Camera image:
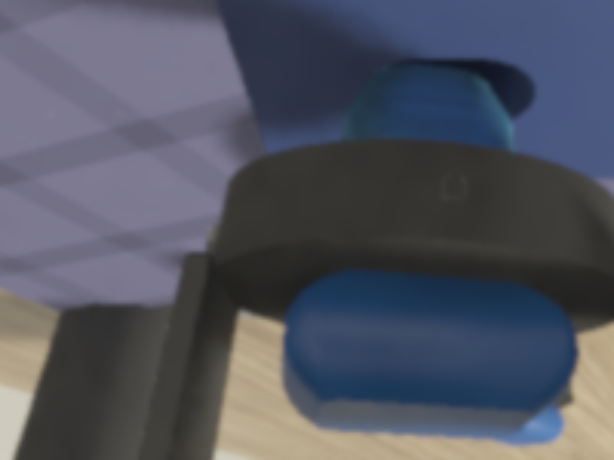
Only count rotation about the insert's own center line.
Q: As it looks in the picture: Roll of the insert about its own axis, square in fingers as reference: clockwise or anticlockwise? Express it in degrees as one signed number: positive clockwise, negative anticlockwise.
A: 10
